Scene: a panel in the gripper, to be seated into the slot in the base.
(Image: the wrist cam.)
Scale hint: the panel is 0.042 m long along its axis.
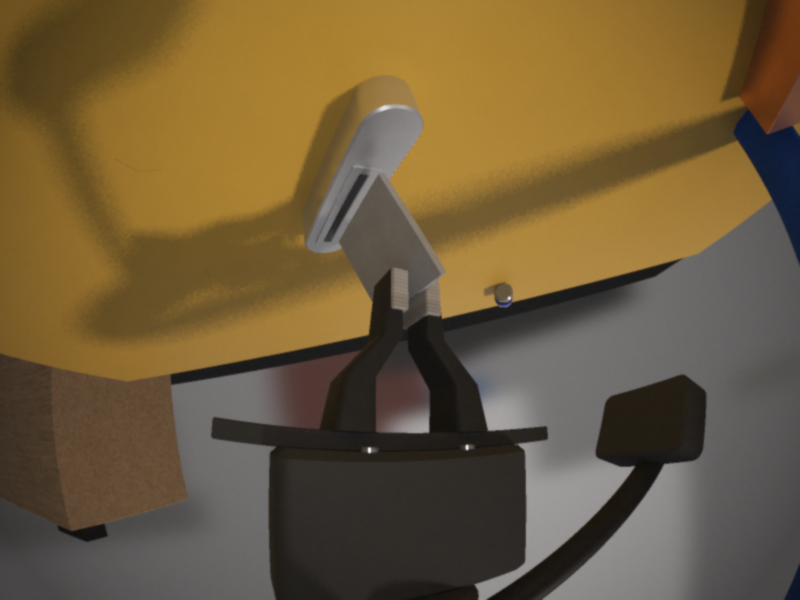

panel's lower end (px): x=358, y=211
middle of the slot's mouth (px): x=343, y=212
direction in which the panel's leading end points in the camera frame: [-0.50, -0.86, 0.11]
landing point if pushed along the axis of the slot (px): x=356, y=200

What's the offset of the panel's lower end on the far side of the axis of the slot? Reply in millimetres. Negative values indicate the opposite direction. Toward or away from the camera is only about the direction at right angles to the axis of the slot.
-7

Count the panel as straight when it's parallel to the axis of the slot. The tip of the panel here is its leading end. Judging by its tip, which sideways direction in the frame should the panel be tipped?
Right

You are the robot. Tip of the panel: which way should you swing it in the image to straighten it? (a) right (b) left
a

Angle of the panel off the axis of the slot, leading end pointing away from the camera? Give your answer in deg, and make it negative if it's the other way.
-9

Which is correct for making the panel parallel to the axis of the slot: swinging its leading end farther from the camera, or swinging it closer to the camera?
farther
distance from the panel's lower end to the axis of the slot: 9 mm
